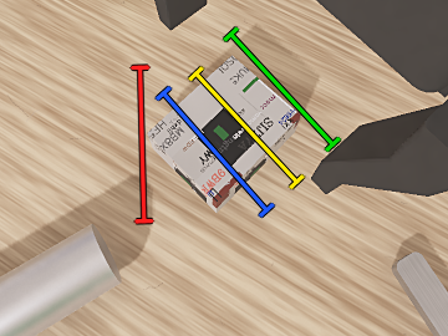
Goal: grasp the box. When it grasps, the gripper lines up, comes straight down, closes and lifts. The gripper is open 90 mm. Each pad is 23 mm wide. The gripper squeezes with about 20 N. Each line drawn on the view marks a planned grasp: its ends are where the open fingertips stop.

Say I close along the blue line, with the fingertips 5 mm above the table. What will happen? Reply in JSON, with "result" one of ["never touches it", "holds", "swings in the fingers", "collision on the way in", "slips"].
{"result": "holds"}
